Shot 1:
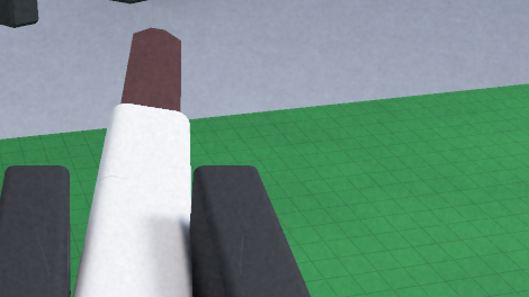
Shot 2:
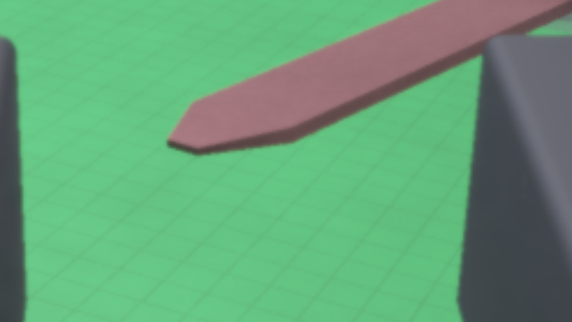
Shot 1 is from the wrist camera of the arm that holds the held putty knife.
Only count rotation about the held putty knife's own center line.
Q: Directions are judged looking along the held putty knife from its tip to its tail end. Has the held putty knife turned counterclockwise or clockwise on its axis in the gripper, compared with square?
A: Counterclockwise
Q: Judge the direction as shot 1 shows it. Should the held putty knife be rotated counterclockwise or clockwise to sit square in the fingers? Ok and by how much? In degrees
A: 7° counterclockwise
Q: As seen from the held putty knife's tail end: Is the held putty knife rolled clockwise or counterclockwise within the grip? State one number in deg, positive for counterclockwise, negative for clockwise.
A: -7
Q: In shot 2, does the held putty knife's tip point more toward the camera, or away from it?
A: Toward
